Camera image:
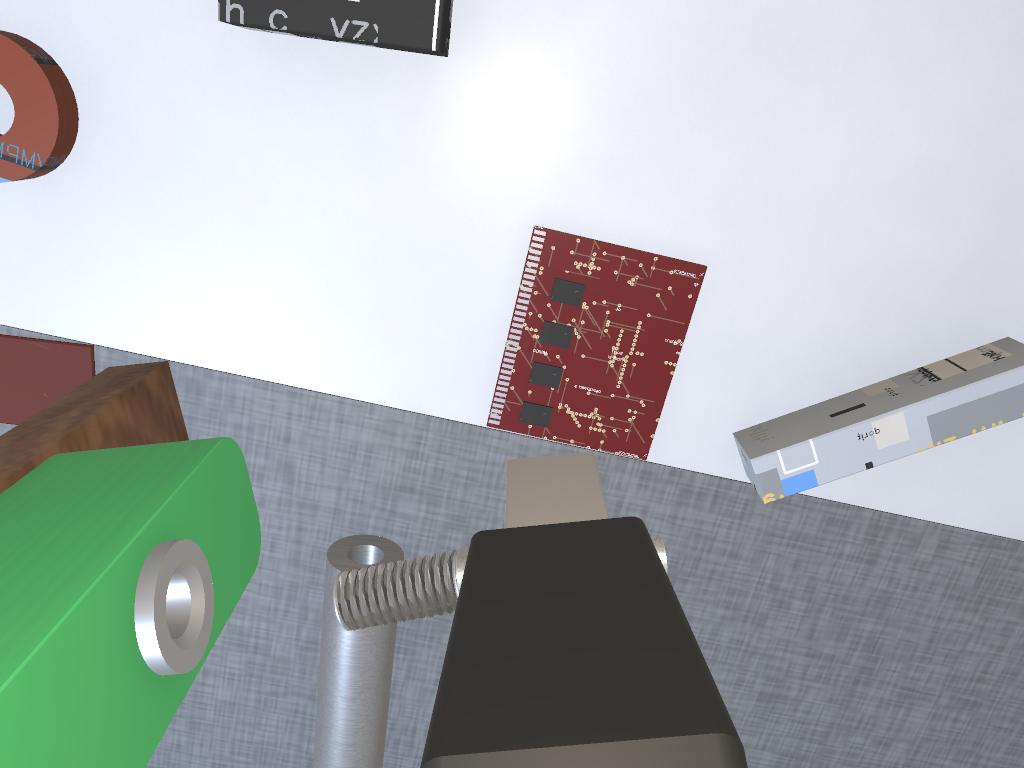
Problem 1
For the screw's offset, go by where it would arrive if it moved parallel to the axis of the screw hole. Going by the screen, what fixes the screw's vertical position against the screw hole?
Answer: Bring it higher
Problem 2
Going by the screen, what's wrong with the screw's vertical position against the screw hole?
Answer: It's low
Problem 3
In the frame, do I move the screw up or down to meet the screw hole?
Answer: up
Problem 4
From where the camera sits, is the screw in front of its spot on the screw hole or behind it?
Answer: behind
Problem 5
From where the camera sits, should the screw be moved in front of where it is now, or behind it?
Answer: in front
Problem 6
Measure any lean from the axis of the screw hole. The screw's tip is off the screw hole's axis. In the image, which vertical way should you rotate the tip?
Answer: Up
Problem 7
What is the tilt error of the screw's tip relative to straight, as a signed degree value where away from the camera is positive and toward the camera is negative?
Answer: +8°
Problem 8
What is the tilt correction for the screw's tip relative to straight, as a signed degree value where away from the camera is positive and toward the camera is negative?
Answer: -8°
